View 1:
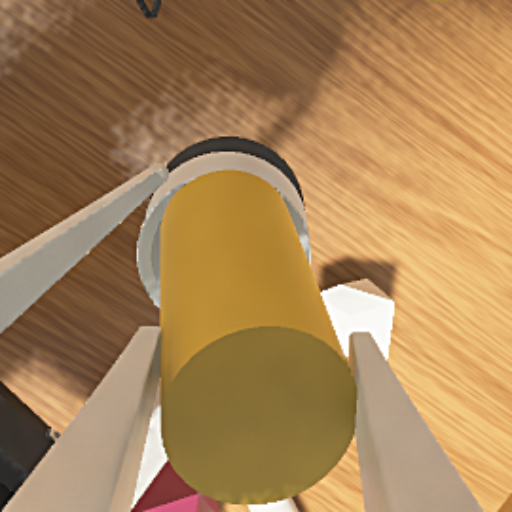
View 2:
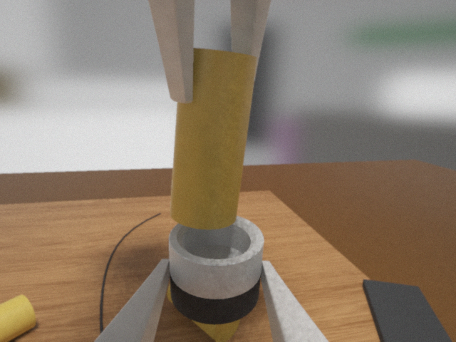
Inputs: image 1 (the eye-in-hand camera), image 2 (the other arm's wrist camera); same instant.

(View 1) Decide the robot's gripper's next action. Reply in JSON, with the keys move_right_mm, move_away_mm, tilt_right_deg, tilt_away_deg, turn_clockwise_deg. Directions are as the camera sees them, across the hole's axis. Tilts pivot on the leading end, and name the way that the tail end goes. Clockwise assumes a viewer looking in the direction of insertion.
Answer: {"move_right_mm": 0.0, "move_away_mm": 8.3, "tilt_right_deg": -6, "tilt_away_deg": 0, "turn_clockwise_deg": 0}
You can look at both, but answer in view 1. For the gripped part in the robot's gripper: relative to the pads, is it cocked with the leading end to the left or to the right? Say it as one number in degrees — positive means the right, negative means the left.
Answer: -8
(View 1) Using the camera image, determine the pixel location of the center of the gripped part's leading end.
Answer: [226, 232]
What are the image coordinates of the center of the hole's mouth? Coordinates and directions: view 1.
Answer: [224, 256]
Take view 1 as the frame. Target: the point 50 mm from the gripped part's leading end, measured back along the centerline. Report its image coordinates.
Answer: [251, 363]
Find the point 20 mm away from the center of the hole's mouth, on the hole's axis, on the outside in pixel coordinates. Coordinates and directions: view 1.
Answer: [221, 299]
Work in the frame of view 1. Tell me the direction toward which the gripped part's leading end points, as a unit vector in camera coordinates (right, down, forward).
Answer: [-0.17, -0.20, 0.97]
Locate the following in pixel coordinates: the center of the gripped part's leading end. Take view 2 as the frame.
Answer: [203, 214]
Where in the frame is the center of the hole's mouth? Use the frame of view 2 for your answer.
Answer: [216, 235]
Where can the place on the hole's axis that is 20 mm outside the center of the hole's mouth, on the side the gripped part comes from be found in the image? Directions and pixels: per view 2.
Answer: [217, 190]
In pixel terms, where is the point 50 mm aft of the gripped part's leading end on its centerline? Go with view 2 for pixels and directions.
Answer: [215, 91]
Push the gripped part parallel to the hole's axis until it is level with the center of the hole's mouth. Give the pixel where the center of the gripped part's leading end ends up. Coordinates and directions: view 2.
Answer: [203, 227]
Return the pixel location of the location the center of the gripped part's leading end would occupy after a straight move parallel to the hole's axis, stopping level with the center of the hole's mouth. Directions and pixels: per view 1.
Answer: [227, 220]
